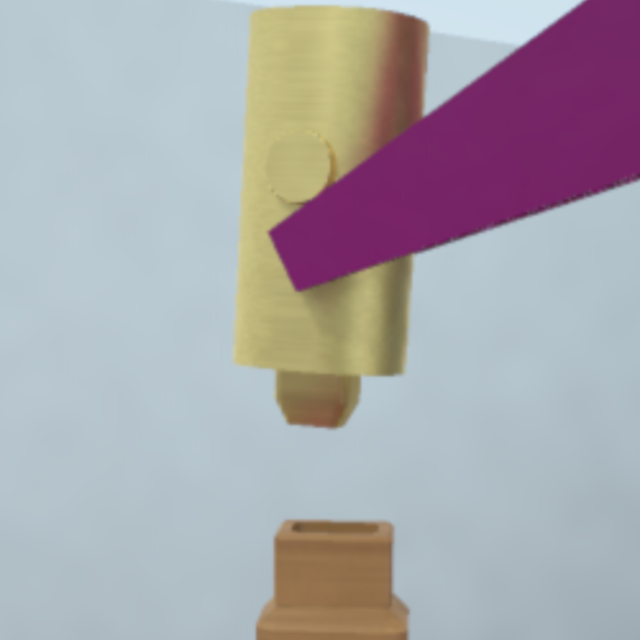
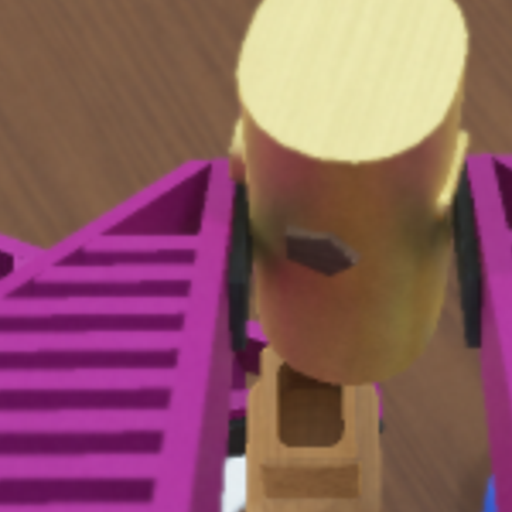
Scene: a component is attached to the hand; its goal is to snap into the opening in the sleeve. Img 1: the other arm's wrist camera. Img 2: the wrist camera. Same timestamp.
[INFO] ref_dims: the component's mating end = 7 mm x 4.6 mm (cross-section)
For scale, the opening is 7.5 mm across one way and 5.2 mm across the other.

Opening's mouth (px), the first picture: (335, 527)
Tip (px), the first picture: (315, 425)
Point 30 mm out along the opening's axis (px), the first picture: (339, 172)
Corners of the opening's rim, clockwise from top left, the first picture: (294, 521), (379, 523), (378, 534), (289, 532)
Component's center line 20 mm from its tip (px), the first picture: (329, 193)
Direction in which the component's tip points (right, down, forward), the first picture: [-0.06, 0.98, 0.17]
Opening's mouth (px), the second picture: (310, 402)
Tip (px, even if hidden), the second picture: (352, 321)
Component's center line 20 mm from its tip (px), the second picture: (352, 178)
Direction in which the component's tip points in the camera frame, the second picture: [0.03, 0.63, 0.77]
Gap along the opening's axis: 8.5 mm
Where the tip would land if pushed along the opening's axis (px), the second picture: (354, 377)
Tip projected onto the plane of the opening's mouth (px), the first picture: (314, 520)
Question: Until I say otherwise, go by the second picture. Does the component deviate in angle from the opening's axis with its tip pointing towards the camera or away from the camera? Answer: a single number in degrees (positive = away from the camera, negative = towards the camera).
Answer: 3
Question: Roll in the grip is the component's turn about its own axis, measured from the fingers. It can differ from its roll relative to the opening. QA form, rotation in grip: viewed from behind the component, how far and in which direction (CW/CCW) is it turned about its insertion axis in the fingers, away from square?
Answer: 17° CW
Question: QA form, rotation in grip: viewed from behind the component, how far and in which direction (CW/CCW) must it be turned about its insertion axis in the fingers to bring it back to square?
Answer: 17° CCW
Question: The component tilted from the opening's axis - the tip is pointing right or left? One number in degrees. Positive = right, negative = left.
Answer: -1
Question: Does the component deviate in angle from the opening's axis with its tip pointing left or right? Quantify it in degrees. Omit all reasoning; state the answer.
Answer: Left, 1 degree
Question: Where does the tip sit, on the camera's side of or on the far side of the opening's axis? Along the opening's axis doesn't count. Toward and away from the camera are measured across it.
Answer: Far side
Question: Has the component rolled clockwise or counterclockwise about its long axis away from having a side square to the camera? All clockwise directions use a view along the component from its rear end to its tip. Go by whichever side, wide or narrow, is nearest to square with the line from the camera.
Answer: Clockwise
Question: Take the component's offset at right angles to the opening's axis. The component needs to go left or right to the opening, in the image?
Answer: Left
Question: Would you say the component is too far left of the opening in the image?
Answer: No
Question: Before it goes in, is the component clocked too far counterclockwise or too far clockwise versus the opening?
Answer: clockwise
